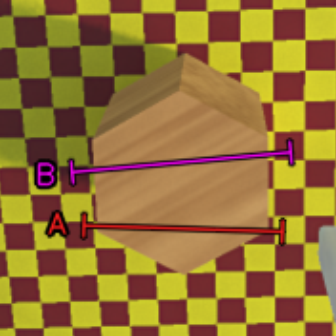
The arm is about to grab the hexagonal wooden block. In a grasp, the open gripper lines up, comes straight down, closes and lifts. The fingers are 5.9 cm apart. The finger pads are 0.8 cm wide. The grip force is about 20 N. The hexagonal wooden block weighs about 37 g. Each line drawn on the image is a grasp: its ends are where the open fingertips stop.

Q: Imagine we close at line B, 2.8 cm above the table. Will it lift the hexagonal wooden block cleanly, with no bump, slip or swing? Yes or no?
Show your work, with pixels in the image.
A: Open fingertips: [72, 172] and [290, 152]
Way in: clear.
The fingers overlap it by 0.8 cm from their tips.
Width at the pads: 4.4 cm
Once gripped, the pads press on it about 5° from head-on.
Weight: about 37 g
Center of mass: [184, 157], 0.3 cm horizontally from the middle of where it's gripped
The pads can hold that.
Answer: Yes
